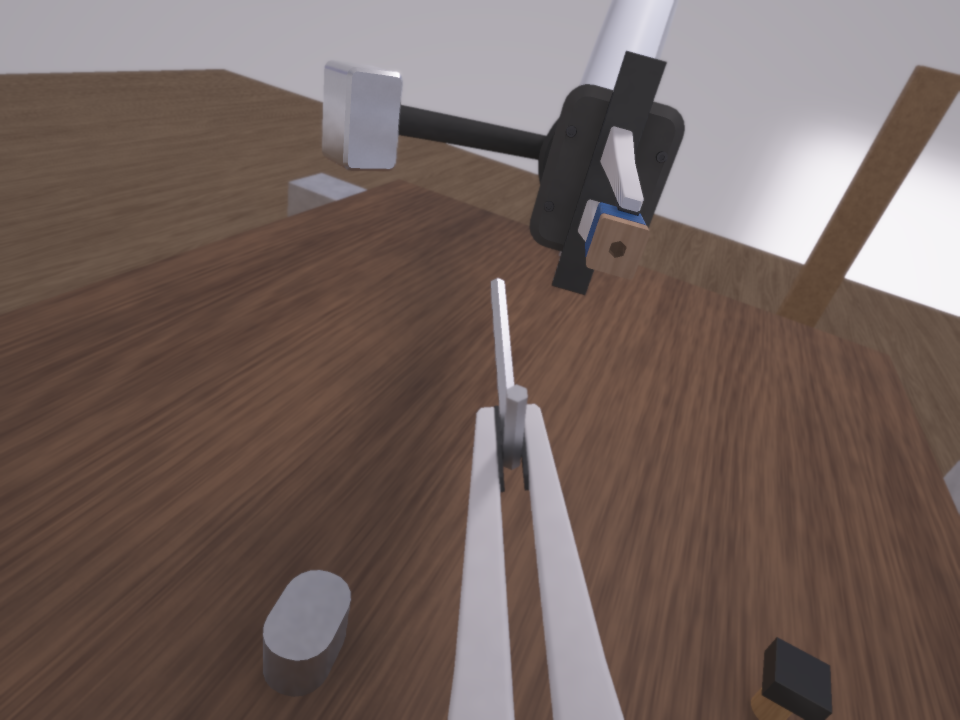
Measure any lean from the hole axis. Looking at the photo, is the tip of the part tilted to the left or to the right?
To the left.

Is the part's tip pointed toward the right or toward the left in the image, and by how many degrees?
Toward the left, 11°

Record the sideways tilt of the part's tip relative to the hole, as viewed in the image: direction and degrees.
Left, 11°

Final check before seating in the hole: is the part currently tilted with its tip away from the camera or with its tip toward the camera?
It is tilted with its tip 20° toward the camera.

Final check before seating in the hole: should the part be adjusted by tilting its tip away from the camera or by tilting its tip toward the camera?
It should be adjusted by tilting its tip 20° away from the camera.

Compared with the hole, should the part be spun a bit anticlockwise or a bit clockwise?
clockwise

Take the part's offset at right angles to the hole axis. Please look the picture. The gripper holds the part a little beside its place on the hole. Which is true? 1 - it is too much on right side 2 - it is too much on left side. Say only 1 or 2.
2

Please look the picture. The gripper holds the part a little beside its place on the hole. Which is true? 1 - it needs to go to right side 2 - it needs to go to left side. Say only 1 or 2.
1

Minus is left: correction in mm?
31.3 mm

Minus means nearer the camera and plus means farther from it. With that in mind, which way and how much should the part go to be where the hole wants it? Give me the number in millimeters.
-12.4 mm

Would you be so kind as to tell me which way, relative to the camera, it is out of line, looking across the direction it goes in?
Away from the camera

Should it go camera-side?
Yes.
